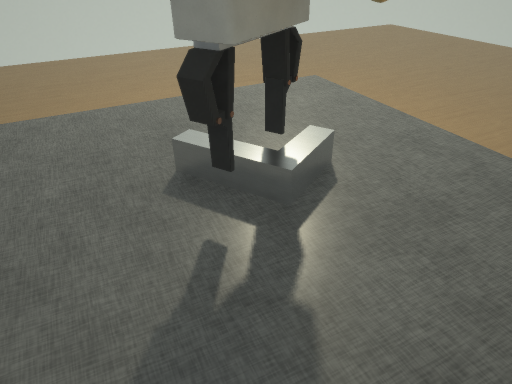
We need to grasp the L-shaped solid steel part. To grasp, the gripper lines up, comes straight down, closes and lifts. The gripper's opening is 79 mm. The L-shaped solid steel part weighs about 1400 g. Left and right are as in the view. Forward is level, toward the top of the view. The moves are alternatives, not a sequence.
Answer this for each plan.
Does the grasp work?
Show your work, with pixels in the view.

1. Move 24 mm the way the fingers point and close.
Open fingertips: [226, 192] and [273, 155]
Their height above the table: 14 mm
Way in: clear.
The fingers overlap it by 21 mm from their tips.
Width at the pads: 26 mm
Once gripped, the pads press on it head-on.
Weight: about 1400 g
Center of mass: [261, 161], 17 mm horizontally from the middle of where it's gripped
The pads can hold that.
Answer: Yes.

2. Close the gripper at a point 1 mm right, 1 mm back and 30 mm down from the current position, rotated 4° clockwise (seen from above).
Open fingertips: [225, 197] and [276, 162]
Their height above the table: 8 mm
Way in: clear.
The fingers overlap it by 27 mm from their tips.
Width at the pads: 27 mm
Once gripped, the pads press on it head-on.
Weight: about 1400 g
Center of mass: [261, 161], 17 mm horizontally from the middle of where it's gripped
The pads can hold that.
Answer: Yes.

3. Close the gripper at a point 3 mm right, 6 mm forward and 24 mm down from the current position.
Open fingertips: [231, 188] and [276, 152]
Their height above the table: 14 mm
Way in: clear.
The fingers overlap it by 21 mm from their tips.
Width at the pads: 26 mm
Once gripped, the pads press on it head-on.
Weight: about 1400 g
Center of mass: [261, 161], 16 mm horizontally from the middle of where it's gripped
The pads can hold that.
Answer: Yes.
